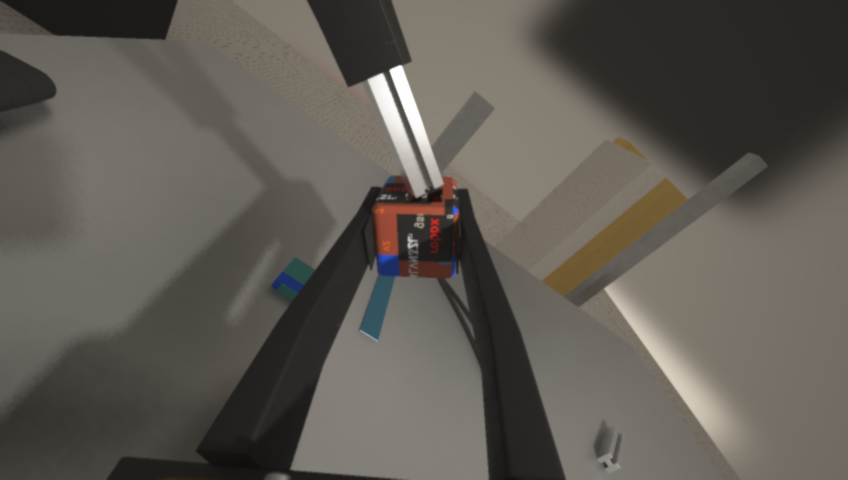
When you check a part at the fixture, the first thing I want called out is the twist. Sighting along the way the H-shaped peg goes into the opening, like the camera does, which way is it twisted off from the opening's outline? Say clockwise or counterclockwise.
counterclockwise

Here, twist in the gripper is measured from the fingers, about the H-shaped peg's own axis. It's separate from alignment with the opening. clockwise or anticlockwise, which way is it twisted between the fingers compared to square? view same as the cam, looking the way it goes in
anticlockwise

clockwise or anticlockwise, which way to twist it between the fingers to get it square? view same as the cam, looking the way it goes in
clockwise

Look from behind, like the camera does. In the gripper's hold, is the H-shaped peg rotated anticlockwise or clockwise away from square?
It's rotated anticlockwise by 25 degrees.

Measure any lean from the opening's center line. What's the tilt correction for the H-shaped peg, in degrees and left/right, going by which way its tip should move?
20° left

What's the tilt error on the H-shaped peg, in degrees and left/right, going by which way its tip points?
20° right

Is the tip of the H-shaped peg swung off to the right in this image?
Yes.
